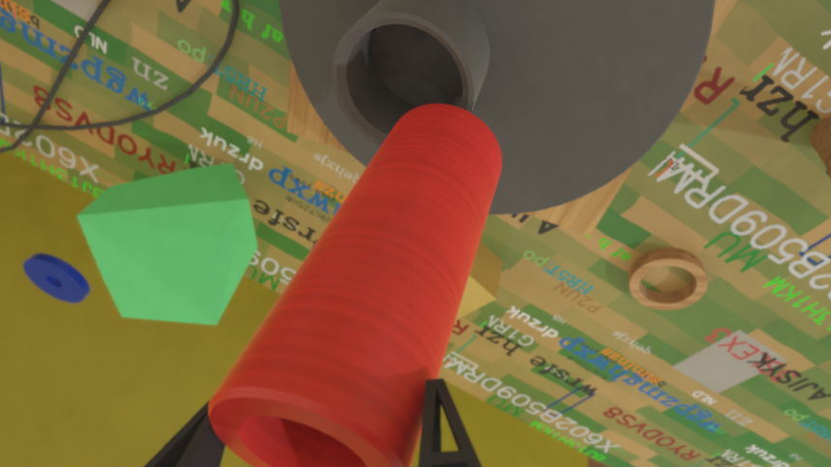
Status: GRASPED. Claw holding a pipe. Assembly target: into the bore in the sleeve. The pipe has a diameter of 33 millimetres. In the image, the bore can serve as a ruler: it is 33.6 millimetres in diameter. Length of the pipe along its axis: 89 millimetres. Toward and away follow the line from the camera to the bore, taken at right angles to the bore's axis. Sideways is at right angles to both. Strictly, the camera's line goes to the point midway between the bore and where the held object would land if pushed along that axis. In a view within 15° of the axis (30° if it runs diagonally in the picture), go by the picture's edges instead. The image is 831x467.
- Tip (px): (444, 157)
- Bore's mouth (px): (401, 89)
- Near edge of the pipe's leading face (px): (471, 113)
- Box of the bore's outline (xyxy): [343, 26, 460, 143]
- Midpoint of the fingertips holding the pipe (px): (326, 396)
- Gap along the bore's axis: 0.0060 m
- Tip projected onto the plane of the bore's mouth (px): (448, 147)

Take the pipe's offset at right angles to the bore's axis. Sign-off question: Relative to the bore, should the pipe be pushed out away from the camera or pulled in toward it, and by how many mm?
In toward the camera, 8.9 mm

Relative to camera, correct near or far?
Near

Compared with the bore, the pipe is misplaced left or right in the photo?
Right

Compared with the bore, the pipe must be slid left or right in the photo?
Left

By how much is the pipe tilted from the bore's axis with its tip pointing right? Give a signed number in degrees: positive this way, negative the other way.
2

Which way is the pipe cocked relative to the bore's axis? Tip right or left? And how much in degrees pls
Right, 2°

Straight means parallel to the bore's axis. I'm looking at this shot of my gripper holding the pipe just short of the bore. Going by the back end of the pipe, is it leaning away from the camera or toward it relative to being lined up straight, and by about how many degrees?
Away from the camera, 2°

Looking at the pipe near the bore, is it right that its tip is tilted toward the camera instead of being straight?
Yes
